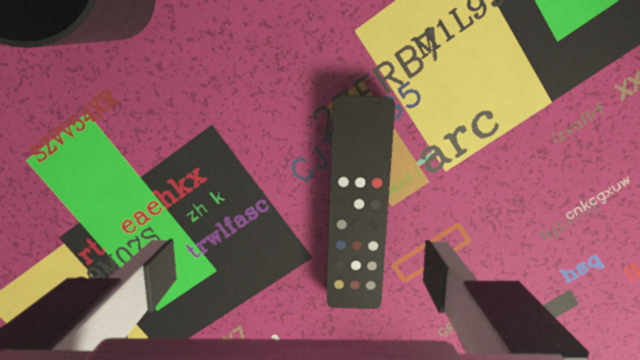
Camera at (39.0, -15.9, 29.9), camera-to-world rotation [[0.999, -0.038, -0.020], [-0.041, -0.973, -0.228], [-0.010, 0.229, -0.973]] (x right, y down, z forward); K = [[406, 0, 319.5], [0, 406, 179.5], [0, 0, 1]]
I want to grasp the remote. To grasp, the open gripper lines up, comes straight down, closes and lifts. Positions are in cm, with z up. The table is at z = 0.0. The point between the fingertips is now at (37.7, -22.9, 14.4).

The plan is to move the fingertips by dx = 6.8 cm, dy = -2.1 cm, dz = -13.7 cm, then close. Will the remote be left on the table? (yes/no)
yes

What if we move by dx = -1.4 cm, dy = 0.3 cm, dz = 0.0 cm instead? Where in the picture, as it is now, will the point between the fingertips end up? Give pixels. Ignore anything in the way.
(265, 254)

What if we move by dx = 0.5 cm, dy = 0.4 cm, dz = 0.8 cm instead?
(310, 259)

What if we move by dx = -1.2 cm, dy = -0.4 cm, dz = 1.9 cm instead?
(263, 293)

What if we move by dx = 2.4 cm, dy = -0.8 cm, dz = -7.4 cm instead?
(347, 218)
